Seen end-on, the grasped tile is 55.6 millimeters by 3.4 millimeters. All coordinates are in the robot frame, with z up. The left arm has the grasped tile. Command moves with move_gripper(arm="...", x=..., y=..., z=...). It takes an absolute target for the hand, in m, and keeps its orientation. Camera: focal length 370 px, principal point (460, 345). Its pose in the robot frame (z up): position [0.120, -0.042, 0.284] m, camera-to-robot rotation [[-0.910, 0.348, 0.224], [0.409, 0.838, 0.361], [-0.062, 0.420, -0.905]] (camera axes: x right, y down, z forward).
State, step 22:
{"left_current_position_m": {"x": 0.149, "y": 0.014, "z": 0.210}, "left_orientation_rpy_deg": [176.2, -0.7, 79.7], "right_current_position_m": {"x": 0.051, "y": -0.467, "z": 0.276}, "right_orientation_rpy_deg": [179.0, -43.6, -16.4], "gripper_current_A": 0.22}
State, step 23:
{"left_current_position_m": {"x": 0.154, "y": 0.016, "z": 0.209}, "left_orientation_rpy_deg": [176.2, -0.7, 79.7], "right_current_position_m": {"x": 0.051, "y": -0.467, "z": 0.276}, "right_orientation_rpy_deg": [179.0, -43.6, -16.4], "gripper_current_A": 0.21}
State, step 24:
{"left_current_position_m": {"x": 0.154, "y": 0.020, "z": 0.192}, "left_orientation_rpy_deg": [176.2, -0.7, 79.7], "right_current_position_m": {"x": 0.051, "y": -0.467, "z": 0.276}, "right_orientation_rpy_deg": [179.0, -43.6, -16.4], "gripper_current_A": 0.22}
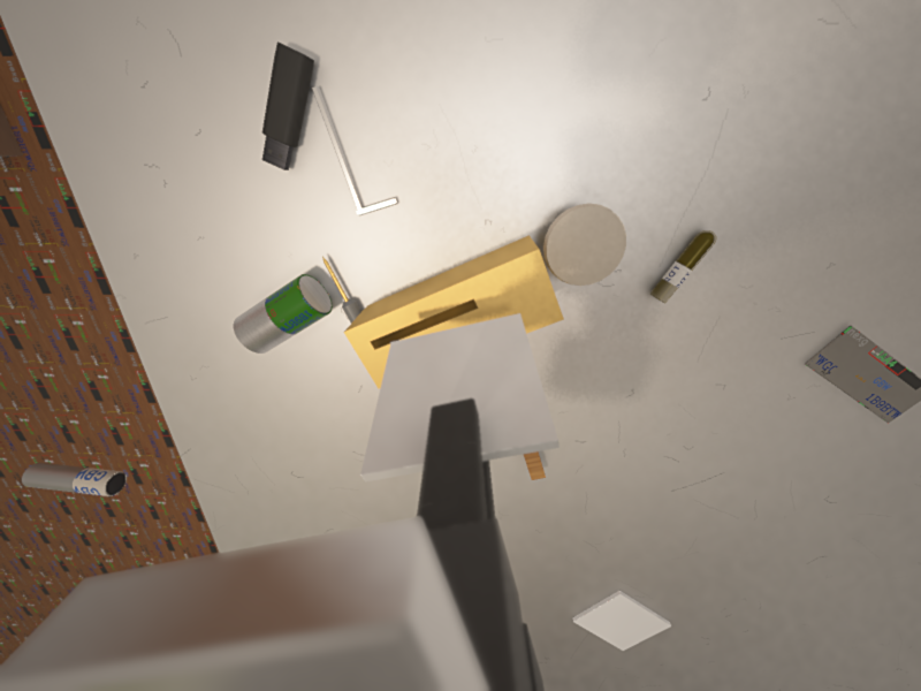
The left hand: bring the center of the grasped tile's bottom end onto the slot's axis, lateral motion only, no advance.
move_gripper(arm="left", x=0.174, y=0.020, z=0.192)
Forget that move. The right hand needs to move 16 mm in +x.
move_gripper(arm="right", x=0.067, y=-0.467, z=0.276)
